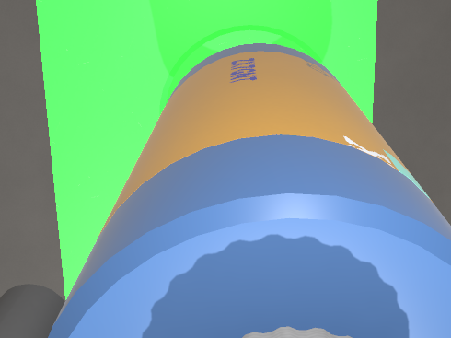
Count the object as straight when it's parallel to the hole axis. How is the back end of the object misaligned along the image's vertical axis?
Tilted down
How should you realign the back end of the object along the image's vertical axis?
Tilt it up
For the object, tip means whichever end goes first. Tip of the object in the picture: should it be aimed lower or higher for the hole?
lower
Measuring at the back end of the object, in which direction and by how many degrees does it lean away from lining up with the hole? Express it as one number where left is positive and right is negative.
+4°
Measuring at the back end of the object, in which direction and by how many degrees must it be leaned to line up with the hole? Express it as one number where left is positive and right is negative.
-4°
